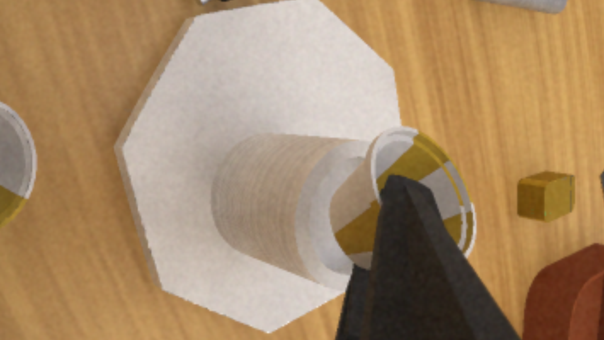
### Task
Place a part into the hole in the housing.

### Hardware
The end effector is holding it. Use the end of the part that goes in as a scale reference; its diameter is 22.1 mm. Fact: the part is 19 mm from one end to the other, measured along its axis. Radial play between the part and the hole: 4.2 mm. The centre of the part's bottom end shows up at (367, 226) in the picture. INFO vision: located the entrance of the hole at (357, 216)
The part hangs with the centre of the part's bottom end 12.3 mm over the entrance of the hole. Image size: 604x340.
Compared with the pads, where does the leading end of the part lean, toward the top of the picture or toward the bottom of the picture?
down

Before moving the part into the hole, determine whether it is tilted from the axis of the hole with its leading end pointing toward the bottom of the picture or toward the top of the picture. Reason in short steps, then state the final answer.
Leading end at (367, 226)
10 mm back along its center line: (397, 210)
If it were straight, that would be at (397, 234)
The difference has a component of 23.0 px toward the top of the picture
At about 4.58 px/mm, that's 23.0 / 4.58 = 5.0 mm
Its back end leans asin(5.0 / 10) = 30° that way, so its leading end points toward the bottom of the picture
Final answer: down

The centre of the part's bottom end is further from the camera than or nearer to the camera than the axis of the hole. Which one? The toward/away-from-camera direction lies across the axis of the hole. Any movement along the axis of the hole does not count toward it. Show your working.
Leading end at (367, 226), hole at (357, 216)
Gap along the axis ≈ 12.3 mm
Pushed straight in, it lands at (333, 218)
Its miss has a component of 23.0 px nearer to the camera
Scale that way ≈ 3.01 px/mm
Offset = 23.0 / 3.01 = 7.6 mm
Final answer: nearer

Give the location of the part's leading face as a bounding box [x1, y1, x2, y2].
[329, 182, 401, 271]

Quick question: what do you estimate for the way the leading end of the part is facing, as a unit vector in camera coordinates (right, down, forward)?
[-0.69, 0.32, 0.65]

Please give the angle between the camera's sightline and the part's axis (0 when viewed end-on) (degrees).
48

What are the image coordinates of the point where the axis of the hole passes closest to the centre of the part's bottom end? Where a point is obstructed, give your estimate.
(391, 224)
